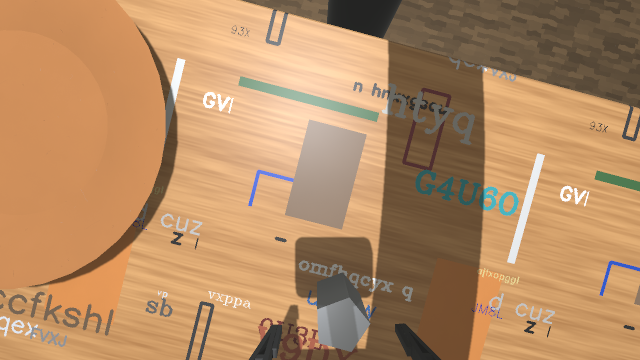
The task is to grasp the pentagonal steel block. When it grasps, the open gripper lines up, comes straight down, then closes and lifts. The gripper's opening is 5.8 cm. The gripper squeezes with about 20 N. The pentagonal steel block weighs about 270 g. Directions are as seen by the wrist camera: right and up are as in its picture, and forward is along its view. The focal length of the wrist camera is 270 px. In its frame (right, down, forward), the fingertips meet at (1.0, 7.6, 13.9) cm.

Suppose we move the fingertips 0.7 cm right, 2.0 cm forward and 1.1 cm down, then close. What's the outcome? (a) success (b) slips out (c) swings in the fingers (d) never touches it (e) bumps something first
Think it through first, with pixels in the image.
Open fingertips: (298, 328) and (396, 327)
Their height above the table: 5.4 cm
Way in: clear.
Between the pads: nothing. They close 1.1 cm short of it.
Answer: d

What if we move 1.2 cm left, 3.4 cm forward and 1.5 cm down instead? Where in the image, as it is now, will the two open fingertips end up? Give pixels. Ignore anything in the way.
(271, 321) and (362, 320)

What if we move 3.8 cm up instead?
(282, 254) and (394, 253)

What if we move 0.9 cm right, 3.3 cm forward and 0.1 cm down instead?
(303, 301) and (394, 300)

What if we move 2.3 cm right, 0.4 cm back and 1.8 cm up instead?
(327, 297) and (442, 296)

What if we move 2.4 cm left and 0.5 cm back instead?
(232, 333) and (349, 332)

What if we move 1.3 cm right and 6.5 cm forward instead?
(311, 280) and (388, 280)

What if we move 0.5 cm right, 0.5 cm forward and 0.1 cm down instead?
(292, 324) and (401, 323)
